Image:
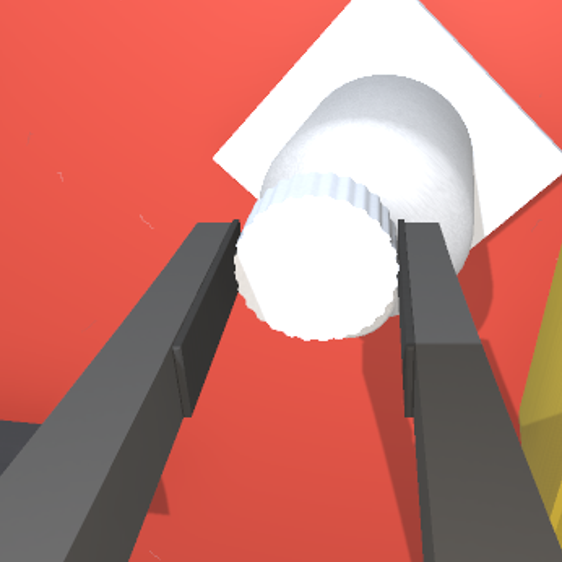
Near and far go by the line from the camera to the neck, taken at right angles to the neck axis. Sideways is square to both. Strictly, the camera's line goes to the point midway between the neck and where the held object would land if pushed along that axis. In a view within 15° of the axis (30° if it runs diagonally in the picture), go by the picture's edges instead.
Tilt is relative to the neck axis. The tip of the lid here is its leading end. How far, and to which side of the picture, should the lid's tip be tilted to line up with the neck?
7° to the right
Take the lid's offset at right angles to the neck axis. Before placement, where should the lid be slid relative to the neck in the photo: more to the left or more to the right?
It should be slid more to the right.
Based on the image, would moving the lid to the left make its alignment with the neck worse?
Yes
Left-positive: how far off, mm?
7.1 mm
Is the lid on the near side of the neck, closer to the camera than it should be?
Yes
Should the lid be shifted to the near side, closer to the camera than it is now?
No
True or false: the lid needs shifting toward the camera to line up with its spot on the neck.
False
